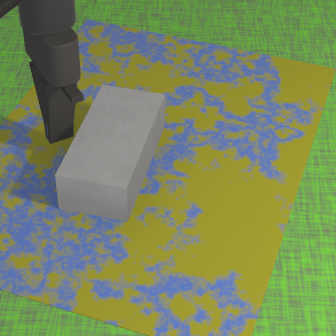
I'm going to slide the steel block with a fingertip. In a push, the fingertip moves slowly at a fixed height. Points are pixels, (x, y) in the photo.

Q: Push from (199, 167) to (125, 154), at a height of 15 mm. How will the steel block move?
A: It slides along with almost no turn.
